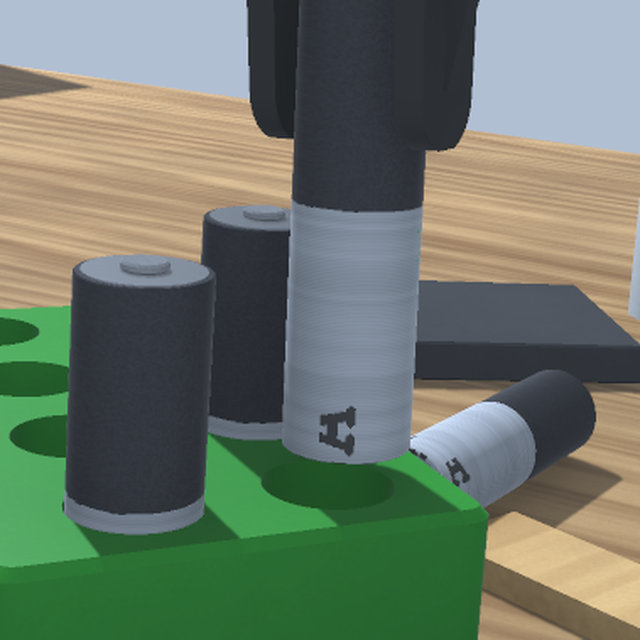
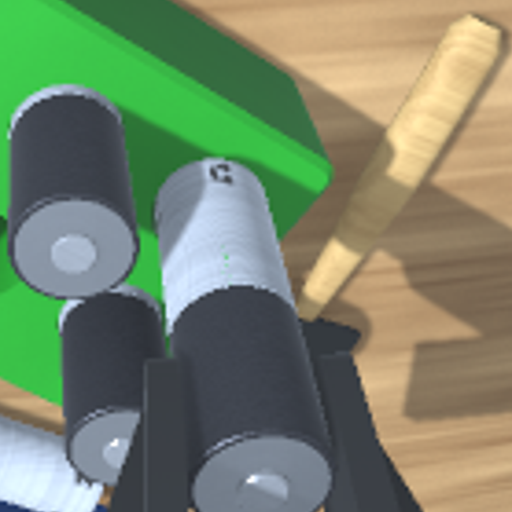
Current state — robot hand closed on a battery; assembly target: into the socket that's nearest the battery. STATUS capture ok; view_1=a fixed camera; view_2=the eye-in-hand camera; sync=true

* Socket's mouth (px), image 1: [327, 484]
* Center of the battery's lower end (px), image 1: [345, 445]
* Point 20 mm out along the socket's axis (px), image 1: [337, 347]
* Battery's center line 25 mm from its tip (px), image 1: [353, 273]
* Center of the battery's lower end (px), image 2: [210, 205]
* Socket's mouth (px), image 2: [205, 213]
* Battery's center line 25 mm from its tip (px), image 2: [227, 294]
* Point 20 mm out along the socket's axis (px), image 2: [222, 283]
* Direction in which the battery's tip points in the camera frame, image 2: [-0.03, -0.38, 0.92]
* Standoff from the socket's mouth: 4.5 mm
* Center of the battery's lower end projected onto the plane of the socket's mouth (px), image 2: [206, 191]
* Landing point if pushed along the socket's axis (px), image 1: [343, 474]
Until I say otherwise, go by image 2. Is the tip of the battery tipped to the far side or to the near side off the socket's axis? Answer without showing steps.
Far side
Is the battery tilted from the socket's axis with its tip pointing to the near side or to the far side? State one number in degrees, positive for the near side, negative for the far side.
-2
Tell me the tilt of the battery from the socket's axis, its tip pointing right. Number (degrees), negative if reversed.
2
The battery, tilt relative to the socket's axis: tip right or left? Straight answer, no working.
Right
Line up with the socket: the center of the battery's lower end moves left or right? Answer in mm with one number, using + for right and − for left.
-1.1
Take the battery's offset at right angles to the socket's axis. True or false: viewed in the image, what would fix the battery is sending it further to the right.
False
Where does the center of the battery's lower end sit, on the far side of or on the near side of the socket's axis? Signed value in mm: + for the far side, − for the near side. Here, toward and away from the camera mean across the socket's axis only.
-4.4
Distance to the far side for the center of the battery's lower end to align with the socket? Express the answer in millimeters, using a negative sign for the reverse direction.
4.4
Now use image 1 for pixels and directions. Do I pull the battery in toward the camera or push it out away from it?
Pull it in toward the camera, 4.0 mm.
